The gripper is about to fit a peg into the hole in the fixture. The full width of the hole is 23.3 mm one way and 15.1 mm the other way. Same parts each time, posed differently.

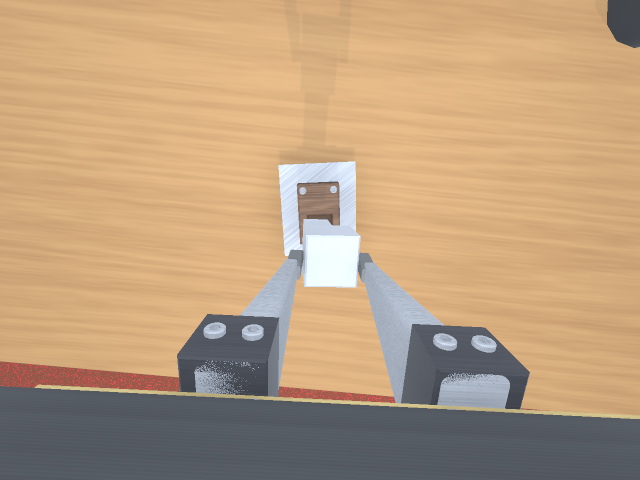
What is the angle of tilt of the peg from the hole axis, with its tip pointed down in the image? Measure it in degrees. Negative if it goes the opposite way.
1
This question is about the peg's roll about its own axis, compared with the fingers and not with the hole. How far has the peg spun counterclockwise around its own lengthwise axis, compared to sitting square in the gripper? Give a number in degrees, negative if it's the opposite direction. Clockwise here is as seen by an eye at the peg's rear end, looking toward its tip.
0
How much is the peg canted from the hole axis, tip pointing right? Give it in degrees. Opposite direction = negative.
-5
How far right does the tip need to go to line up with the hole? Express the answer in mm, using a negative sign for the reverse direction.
5
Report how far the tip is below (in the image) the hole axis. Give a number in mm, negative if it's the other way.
-3
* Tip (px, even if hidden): (315, 226)

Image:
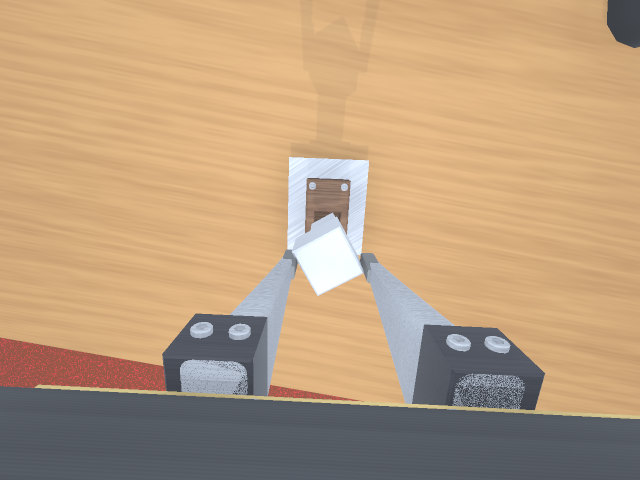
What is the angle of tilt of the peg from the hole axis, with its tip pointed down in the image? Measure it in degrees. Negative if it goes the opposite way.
0
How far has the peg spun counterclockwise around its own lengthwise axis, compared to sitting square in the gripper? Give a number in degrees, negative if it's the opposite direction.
31
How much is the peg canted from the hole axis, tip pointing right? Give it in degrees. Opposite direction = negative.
0
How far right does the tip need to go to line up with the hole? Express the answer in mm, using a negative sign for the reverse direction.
2
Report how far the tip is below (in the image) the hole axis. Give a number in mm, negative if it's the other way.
0
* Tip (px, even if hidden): (325, 224)
